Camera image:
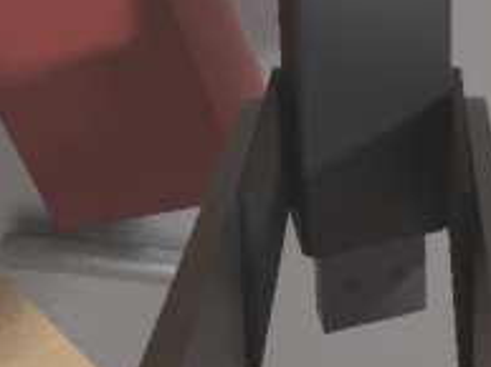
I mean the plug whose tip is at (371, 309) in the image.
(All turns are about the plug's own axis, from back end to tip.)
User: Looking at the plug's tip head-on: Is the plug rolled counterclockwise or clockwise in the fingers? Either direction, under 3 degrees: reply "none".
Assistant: Clockwise
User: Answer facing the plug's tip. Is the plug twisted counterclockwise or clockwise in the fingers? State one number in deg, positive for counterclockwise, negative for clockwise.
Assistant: -17
